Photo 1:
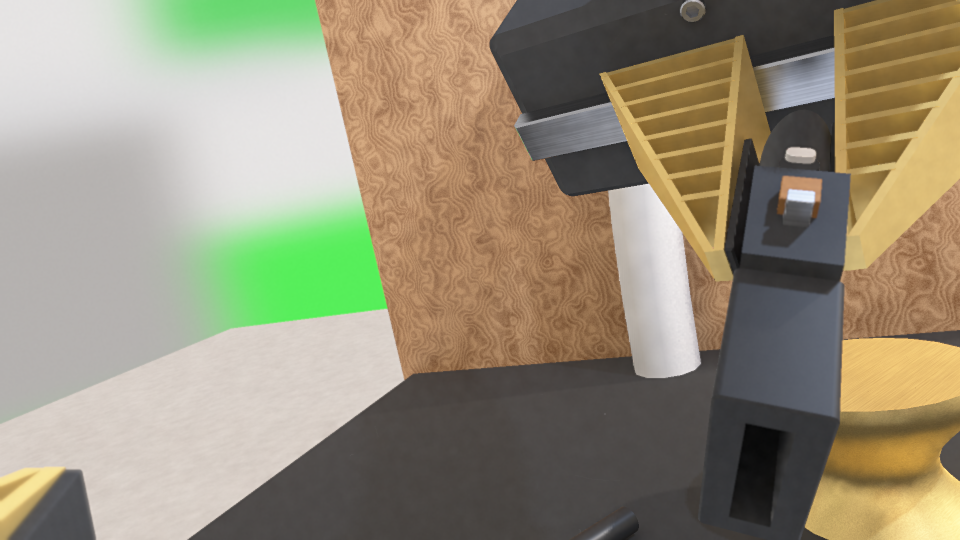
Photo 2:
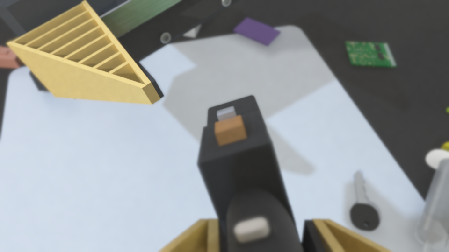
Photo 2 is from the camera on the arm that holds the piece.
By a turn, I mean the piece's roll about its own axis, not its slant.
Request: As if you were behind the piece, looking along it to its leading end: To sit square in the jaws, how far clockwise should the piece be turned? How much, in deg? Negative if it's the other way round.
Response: +19
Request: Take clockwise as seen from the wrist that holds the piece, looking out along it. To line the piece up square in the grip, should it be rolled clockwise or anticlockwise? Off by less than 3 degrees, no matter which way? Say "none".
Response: clockwise
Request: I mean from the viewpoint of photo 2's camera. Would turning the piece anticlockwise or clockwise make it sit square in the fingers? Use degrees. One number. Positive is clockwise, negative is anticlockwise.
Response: +19
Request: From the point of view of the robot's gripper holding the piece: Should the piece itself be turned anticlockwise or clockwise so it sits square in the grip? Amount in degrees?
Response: 19 degrees clockwise
